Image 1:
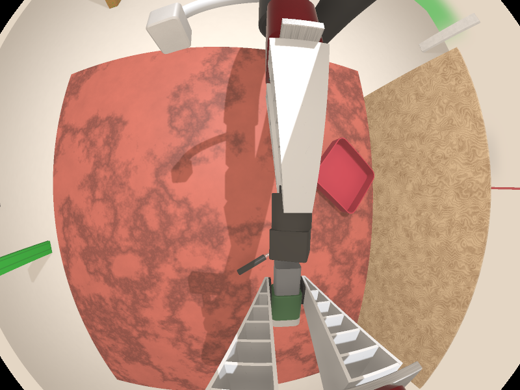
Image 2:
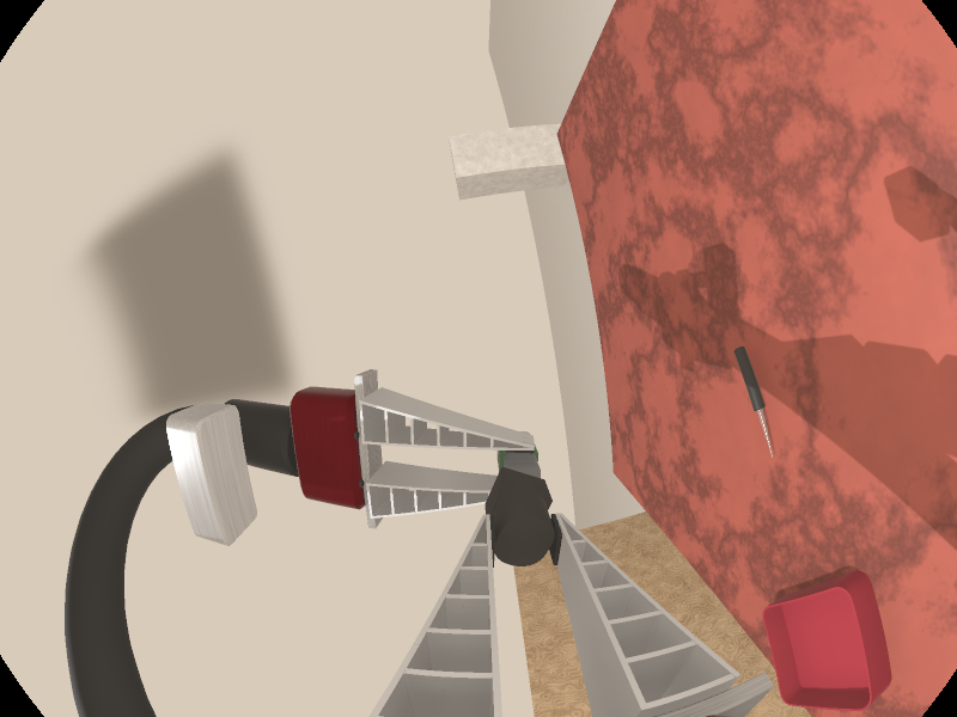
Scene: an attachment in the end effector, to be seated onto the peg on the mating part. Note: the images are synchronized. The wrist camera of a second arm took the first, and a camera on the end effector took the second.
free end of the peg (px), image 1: (287, 263)
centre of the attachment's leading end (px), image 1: (290, 255)
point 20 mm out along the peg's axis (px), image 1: (288, 238)
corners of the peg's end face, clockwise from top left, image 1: (273, 259), (297, 259), (302, 268), (275, 269)
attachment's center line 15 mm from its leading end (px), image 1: (291, 235)
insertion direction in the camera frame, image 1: [0.00, 1.00, 0.04]
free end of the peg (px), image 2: (523, 482)
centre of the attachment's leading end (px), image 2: (515, 493)
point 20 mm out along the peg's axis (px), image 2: (527, 500)
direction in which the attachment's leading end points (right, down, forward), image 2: [-0.01, -0.14, 0.99]
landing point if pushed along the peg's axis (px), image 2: (513, 485)
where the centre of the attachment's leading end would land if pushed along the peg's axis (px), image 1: (290, 266)
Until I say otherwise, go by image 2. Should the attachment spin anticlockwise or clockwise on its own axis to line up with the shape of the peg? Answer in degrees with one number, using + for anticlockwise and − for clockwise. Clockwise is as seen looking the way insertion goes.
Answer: 19
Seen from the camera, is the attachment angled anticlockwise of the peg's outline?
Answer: No
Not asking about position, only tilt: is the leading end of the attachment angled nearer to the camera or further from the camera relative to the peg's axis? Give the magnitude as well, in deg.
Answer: 0°
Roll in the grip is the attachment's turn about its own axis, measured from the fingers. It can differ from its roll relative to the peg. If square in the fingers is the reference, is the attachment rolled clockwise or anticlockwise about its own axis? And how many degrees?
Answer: 19° clockwise
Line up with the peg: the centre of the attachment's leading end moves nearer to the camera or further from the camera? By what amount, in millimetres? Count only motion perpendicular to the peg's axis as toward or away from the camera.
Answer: 0 mm
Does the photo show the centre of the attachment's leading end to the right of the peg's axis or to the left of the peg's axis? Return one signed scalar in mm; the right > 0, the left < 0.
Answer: -5
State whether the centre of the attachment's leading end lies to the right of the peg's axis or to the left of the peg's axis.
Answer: left
